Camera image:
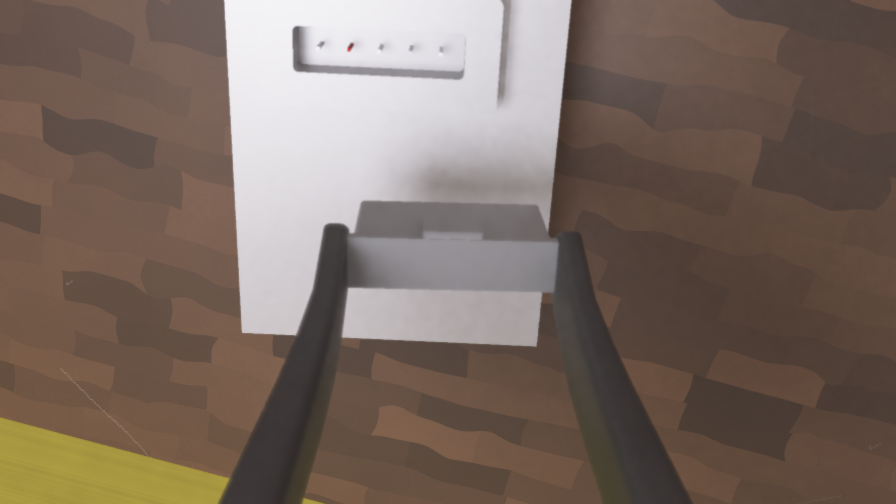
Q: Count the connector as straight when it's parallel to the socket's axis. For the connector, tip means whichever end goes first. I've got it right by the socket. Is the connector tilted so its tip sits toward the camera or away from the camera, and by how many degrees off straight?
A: Tip away from the camera, 2°
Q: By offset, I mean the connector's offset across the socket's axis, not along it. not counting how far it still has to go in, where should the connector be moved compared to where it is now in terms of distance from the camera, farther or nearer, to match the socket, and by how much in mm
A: nearer, 25.2 mm
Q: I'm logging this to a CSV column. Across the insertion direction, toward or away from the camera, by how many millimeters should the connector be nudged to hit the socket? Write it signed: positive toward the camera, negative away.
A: 25.2
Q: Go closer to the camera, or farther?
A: Closer.
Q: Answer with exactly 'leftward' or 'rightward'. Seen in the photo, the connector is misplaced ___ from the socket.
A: rightward
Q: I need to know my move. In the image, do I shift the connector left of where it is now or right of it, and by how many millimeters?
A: Left of it, 18.3 mm
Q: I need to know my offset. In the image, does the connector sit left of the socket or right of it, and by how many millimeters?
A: Right of it, 18.3 mm
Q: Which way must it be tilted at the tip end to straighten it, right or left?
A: right
